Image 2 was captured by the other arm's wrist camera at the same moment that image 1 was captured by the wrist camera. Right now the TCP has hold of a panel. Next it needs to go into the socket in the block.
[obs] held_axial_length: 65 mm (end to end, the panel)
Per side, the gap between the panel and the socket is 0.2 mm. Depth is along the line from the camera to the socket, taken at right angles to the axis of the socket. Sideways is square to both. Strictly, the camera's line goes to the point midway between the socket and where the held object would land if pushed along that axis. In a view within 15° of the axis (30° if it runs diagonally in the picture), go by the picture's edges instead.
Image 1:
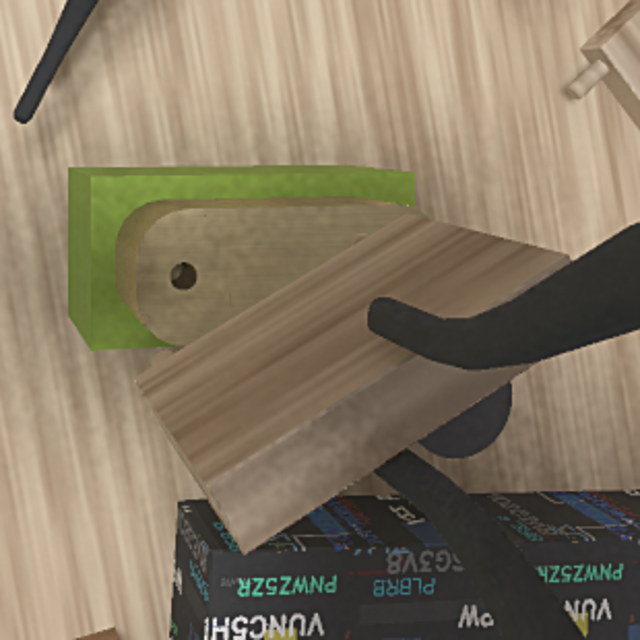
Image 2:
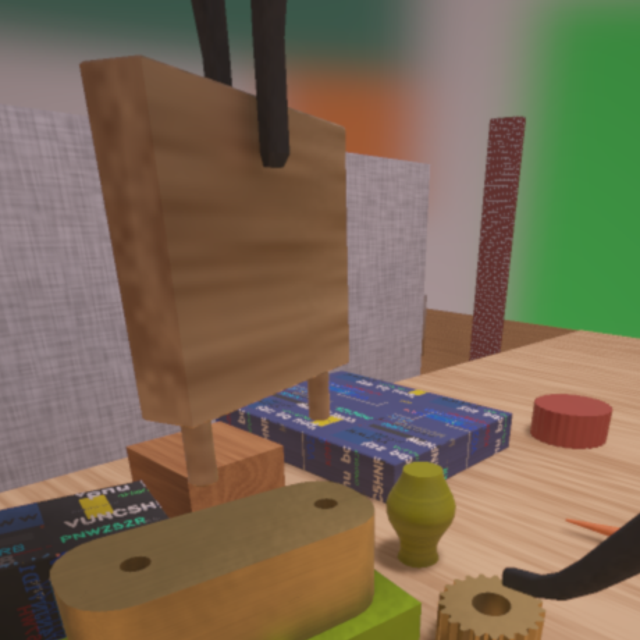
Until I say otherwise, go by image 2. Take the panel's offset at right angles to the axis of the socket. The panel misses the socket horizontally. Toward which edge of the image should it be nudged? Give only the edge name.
left
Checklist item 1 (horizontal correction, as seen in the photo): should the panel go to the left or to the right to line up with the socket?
Left
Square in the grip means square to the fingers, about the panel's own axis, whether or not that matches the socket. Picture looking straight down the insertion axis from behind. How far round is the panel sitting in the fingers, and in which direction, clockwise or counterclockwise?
28° counterclockwise
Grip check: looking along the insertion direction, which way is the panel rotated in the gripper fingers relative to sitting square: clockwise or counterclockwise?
Counterclockwise
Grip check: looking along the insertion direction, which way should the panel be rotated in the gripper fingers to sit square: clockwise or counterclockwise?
Clockwise
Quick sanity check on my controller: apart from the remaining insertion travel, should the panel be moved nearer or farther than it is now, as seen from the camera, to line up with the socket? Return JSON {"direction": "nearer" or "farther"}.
{"direction": "nearer"}
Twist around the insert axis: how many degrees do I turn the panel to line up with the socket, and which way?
28°, clockwise
